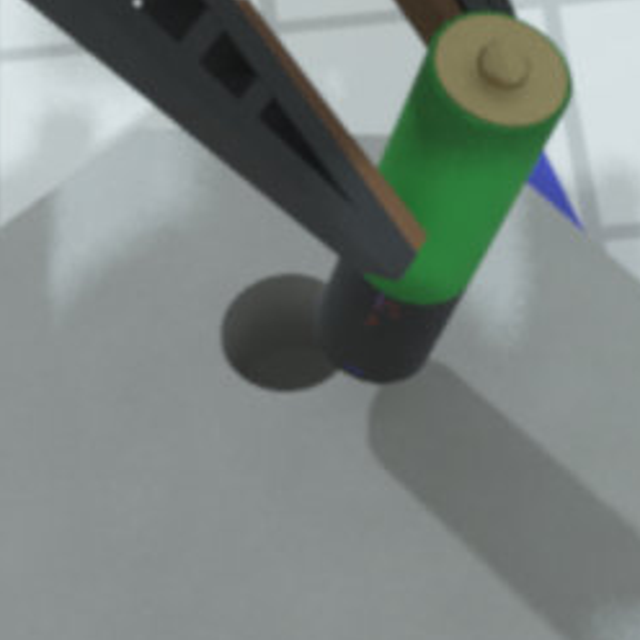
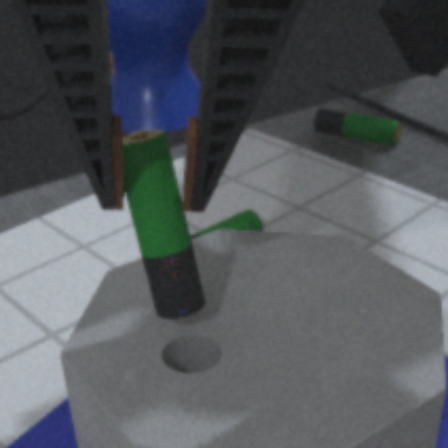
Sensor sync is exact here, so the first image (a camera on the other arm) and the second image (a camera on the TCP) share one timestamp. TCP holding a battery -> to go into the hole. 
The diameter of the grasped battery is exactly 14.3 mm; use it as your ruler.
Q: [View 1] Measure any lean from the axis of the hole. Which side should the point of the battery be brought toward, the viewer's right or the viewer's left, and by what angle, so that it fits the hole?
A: The viewer's right, 16°

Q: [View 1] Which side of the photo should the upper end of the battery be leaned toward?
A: The left.

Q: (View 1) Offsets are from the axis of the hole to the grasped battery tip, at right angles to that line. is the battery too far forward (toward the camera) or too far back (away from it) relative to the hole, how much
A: too far forward, 5 mm

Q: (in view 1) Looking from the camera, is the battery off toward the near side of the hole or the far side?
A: Near side

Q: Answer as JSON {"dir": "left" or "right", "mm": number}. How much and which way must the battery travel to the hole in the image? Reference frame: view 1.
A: {"dir": "left", "mm": 10}

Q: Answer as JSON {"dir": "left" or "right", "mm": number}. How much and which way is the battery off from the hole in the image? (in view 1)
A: {"dir": "right", "mm": 10}
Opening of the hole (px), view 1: [288, 331]
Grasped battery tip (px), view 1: [373, 331]
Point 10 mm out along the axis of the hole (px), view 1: [282, 289]
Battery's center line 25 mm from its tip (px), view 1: [430, 214]
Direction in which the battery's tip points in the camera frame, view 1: [-0.22, 0.50, 0.84]
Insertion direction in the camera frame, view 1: [0.05, 0.51, 0.86]
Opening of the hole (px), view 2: [191, 353]
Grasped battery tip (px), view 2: [181, 308]
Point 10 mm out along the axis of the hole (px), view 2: [189, 324]
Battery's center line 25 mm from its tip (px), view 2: [160, 225]
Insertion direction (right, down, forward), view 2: [0.08, 0.89, 0.44]
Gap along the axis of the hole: 7 mm
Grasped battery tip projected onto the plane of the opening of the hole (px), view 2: [182, 329]
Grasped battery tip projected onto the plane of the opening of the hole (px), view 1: [375, 362]
